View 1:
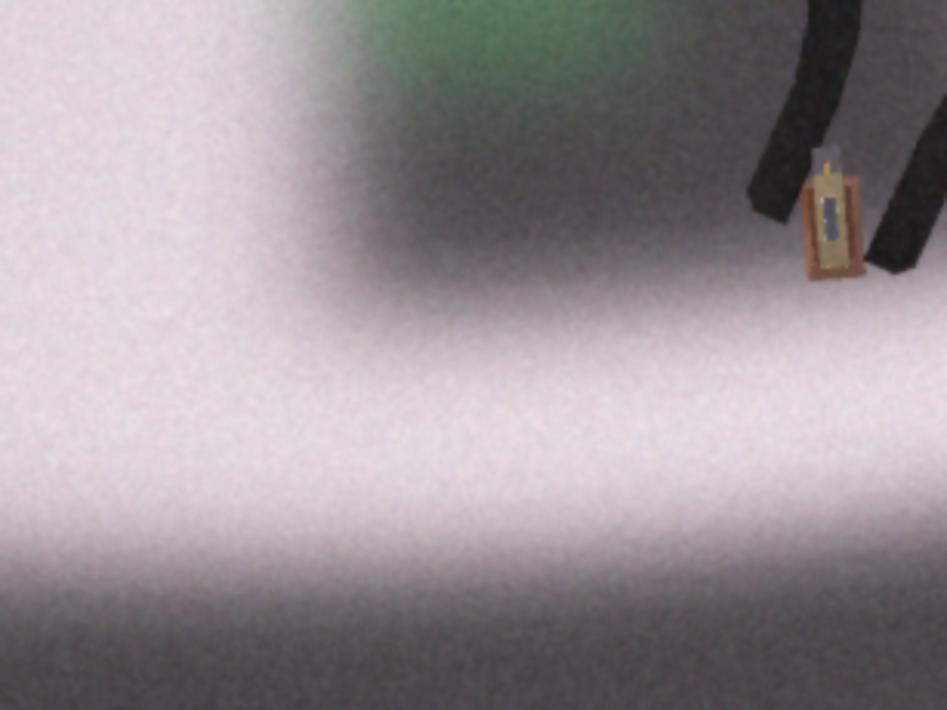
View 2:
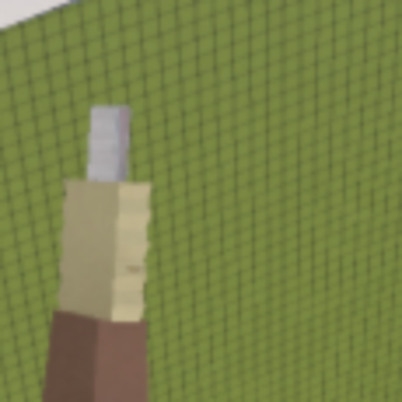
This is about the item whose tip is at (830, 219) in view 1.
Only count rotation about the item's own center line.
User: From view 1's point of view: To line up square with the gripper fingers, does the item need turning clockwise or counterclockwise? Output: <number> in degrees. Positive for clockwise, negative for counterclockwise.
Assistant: 29
